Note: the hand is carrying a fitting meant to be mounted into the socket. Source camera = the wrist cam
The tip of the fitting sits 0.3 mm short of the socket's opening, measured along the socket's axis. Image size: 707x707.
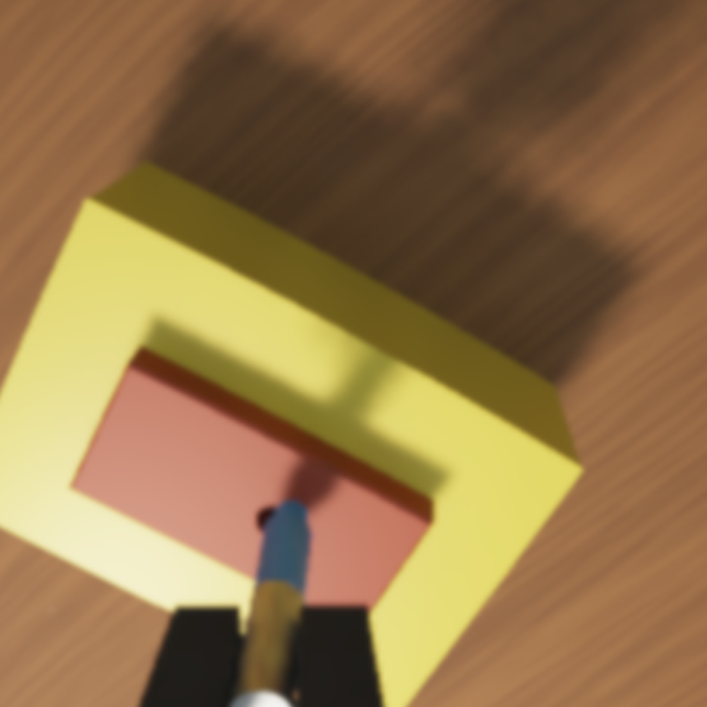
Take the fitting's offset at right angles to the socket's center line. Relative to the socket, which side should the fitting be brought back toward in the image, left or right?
Left
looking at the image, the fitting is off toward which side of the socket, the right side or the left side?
the right side
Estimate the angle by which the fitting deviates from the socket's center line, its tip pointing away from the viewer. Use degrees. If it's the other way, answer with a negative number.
2
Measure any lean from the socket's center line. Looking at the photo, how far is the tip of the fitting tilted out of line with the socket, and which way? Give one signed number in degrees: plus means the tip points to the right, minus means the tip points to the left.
-2°
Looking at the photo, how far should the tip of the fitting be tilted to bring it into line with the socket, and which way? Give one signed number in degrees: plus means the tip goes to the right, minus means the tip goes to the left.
2°
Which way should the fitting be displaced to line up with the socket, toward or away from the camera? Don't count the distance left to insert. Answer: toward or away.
away
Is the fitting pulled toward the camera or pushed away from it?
pulled
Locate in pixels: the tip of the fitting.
[291, 514]
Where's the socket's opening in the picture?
[272, 521]
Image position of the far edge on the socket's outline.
[268, 536]
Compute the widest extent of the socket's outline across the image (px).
36
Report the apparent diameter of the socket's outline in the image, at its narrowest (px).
32
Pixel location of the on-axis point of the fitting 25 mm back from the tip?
[280, 584]
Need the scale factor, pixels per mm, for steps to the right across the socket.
5.7
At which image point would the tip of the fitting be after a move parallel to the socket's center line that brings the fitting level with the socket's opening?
[291, 514]
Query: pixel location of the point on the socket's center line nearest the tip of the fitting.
[272, 521]
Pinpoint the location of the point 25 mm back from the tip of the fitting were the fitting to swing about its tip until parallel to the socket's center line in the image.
[274, 587]
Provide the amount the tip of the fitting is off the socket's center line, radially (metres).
0.0036
